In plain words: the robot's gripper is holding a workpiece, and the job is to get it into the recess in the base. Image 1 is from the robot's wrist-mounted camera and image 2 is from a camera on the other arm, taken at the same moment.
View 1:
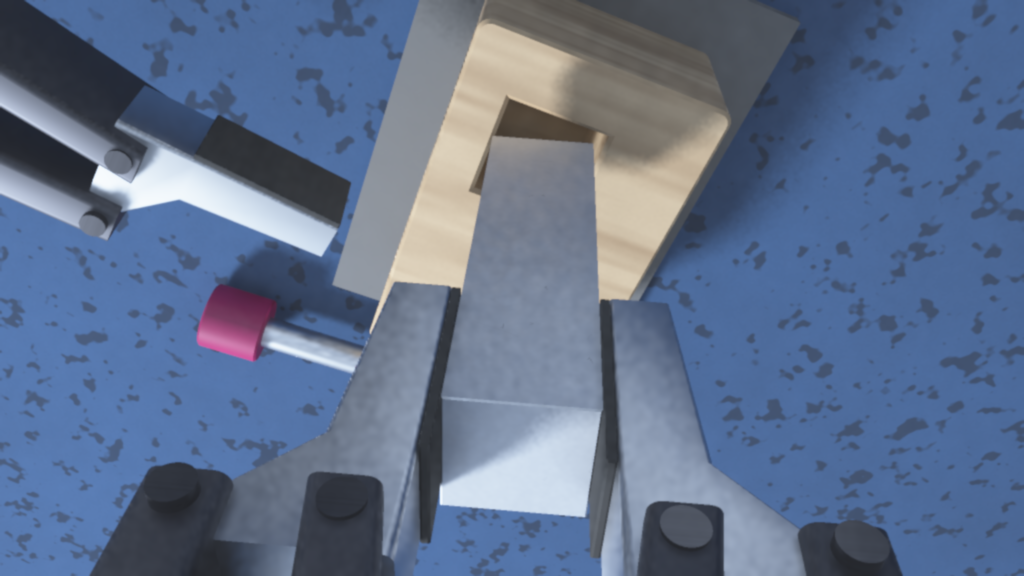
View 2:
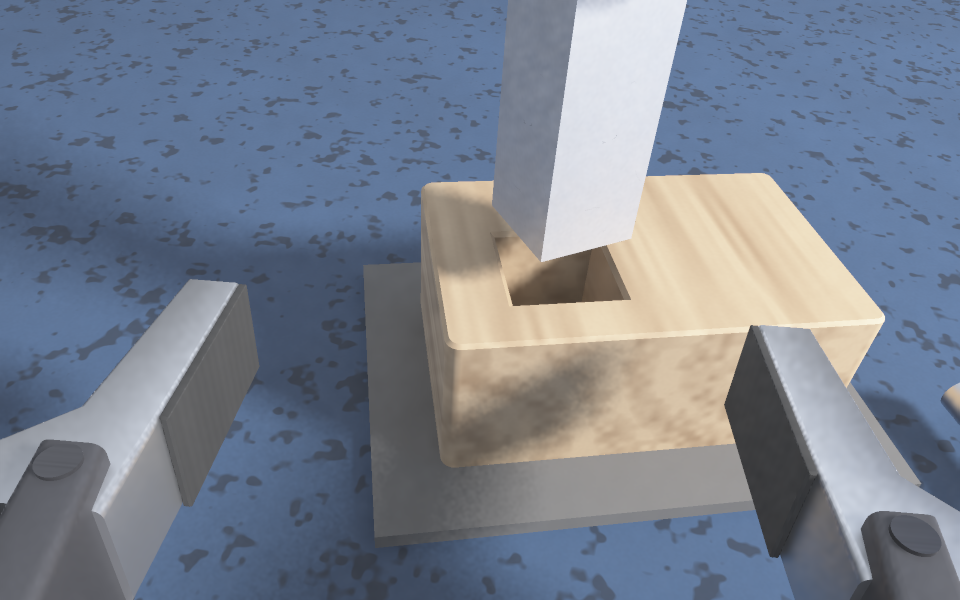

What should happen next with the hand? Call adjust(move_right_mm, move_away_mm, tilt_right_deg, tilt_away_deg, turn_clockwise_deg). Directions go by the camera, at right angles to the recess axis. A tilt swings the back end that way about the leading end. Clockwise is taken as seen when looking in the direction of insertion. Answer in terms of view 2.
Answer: adjust(0.7, 0.1, 0, 0, 18)
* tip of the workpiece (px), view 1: [539, 184]
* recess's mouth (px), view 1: [539, 164]
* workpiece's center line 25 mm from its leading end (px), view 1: [533, 260]
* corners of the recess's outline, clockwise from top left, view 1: [509, 99], [609, 138], [567, 223], [473, 189]
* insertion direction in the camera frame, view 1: [0.07, -0.57, 0.82]
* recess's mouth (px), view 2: [557, 264]
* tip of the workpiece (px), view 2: [559, 222]
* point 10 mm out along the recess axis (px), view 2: [564, 218]
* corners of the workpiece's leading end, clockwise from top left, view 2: [491, 206], [576, 187], [630, 239], [540, 263]
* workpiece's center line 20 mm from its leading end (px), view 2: [576, 115]
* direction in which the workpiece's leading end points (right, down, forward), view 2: [-0.06, 0.76, 0.65]
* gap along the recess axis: 9.1 mm
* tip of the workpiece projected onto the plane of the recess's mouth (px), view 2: [553, 264]
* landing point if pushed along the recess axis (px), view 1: [541, 161]
